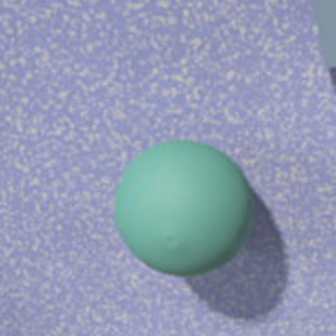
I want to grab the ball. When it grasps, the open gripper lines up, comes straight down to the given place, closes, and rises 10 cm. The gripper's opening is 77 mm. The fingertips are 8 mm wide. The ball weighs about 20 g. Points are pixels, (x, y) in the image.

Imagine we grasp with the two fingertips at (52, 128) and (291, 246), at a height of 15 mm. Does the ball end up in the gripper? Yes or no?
Yes
